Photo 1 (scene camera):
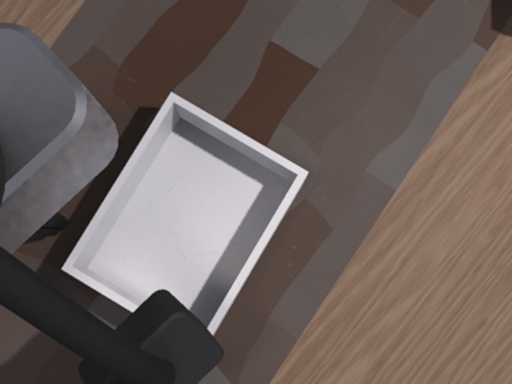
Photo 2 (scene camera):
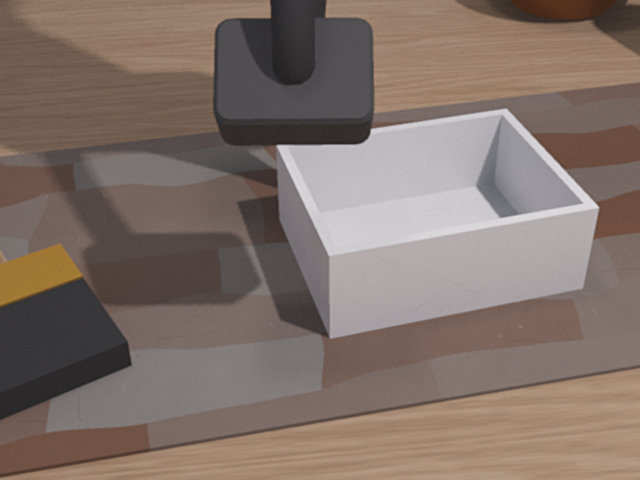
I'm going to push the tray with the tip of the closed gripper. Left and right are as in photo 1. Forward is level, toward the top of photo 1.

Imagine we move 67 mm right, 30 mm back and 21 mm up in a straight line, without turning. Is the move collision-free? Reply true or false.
false
